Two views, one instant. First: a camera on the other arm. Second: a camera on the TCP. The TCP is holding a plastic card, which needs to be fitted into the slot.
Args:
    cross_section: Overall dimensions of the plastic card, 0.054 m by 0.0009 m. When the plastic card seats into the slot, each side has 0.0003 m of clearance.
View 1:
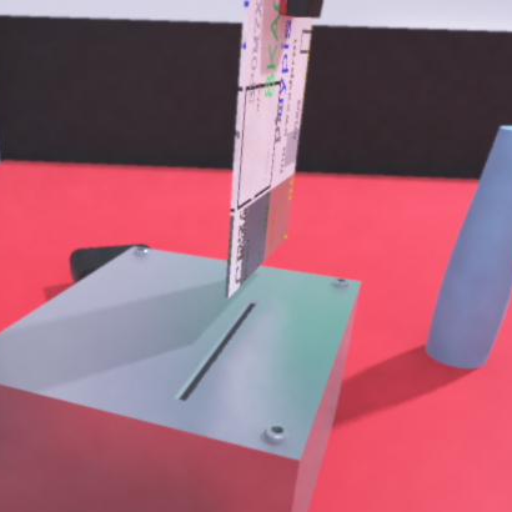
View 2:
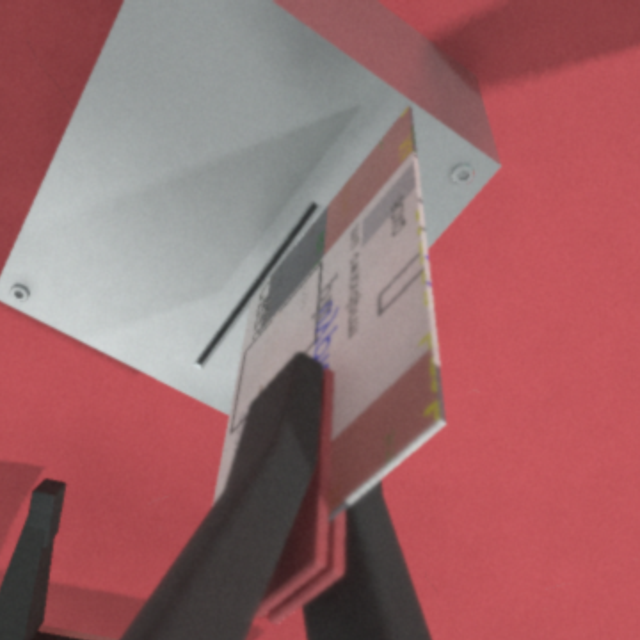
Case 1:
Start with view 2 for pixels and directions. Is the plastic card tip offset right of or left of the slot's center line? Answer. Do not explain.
Right
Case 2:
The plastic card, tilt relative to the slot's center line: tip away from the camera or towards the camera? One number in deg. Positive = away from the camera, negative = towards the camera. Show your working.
Tip at x=323, y=213
30 mm back along its center line: x=317, y=295
If it were straight, that would be at x=317, y=295
The difference has a component of 0.0 px away from the camera
At about 4.76 px/mm, that's 0.0 / 4.76 = 0.0 mm
Its back end leans asin(0.0 / 30) = 0° that way
Final answer: 0
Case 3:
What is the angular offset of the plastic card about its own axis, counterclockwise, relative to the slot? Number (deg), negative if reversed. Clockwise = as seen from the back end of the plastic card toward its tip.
-2
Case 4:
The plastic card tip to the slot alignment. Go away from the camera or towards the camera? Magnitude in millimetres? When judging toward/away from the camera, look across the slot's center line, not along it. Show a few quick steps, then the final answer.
View 2: tip at x=323, y=213, slot at x=251, y=293
View 1: tip at x=259, y=264, slot at x=223, y=341
Let g be the gap along the axis, d the offset away from view 2's camera, and s the offset to the right in view 2
s ≈ 13.2 mm
In view 2 it looks -18.7 mm out along the axis: 0.56 g + 0.82 d - 0.05 s = -18.7
In view 1 it looks 22.1 mm out along the axis: 0.89 g - 0.45 d + 0.07 s = 22.1
Solving: g = 9.4 mm, d = -28.4 mm
Final answer: Away, 28.4 mm
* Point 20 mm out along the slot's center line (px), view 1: x=228, y=262
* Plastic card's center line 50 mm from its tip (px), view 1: x=279, y=59
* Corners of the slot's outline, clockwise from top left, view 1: x=250, y=301, x=255, y=302, x=186, y=396, x=179, y=395
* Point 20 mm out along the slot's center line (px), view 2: x=242, y=344
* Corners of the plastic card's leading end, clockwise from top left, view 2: x=403, y=110, x=407, y=113, x=257, y=297, x=254, y=295
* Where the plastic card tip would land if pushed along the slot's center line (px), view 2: x=325, y=191
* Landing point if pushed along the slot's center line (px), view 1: x=256, y=296
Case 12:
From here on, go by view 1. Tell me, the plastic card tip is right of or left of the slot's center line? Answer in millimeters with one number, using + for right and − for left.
7.8
